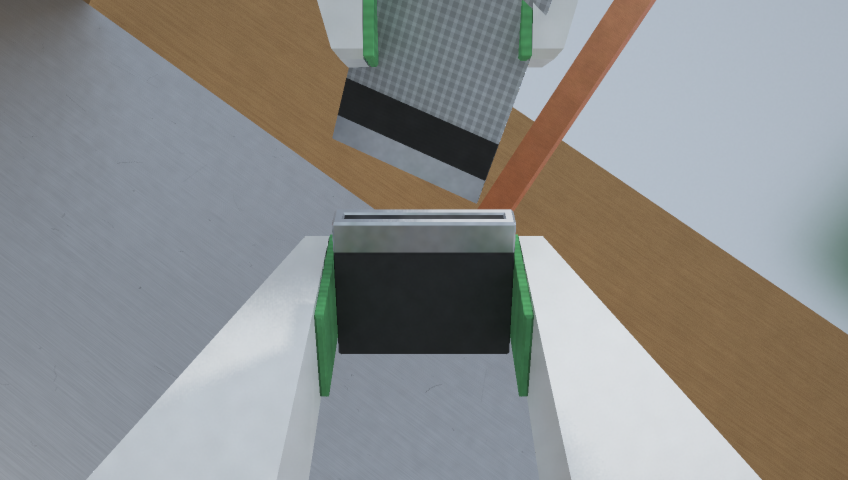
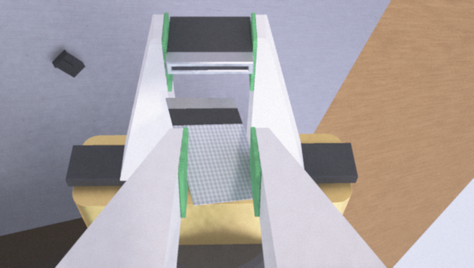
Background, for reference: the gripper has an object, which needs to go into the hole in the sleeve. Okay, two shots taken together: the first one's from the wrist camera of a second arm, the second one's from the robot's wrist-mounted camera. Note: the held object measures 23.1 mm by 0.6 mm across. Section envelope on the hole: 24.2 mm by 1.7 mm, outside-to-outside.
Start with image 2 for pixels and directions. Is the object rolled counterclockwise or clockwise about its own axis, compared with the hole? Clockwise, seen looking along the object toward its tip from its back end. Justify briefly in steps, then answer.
Across its tip, its midline runs from [166, 98] to [232, 98]
Matched to the hole, that would run from [165, 105] to [235, 90]
So it's rolled about 21° clockwise
Answer: Clockwise
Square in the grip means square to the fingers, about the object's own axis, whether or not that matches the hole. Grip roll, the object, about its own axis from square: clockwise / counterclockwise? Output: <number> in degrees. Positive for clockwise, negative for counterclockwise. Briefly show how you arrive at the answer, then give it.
Across its tip, its midline runs from [166, 98] to [232, 98]
Square in the fingers, that would run from [165, 106] to [235, 90]
So it's rolled about 22° clockwise
Answer: 22
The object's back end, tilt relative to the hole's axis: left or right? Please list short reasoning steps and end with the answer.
Tip at [200, 98]
30 mm back along its center line: [226, 184]
If it were straight, that would be at [198, 178]
The difference has a component of 28.4 px right
At about 3.61 px/mm, that's 28.4 / 3.61 = 7.9 mm
Its back end leans asin(7.9 / 30) = 15° that way, so its tip points left
Answer: Right
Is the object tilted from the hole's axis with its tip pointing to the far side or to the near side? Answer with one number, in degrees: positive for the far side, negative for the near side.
-10
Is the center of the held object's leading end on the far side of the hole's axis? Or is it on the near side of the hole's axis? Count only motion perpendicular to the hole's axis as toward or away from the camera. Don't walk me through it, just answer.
Far side
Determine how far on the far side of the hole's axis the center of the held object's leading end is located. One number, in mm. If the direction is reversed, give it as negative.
4.0
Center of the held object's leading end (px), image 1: [404, 169]
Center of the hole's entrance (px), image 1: [423, 215]
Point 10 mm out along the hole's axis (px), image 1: [423, 154]
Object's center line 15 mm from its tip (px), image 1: [431, 78]
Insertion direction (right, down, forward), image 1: [0.00, 0.89, 0.46]
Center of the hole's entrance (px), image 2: [209, 68]
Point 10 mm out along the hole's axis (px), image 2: [209, 91]
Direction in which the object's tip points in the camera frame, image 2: [-0.28, -0.84, 0.46]
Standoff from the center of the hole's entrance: 9.1 mm
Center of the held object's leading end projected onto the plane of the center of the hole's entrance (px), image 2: [201, 77]
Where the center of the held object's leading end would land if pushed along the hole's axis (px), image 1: [404, 226]
